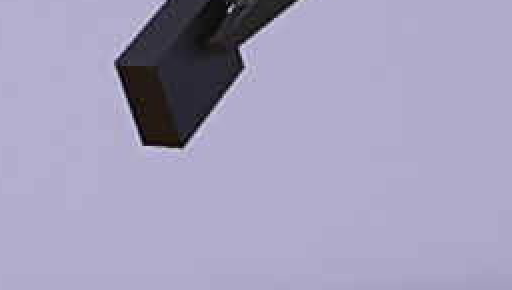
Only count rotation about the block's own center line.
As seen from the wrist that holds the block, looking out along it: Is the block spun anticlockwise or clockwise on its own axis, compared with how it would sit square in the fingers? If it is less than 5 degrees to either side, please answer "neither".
Anticlockwise
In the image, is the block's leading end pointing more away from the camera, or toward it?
Toward
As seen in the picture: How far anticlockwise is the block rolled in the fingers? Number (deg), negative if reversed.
-17
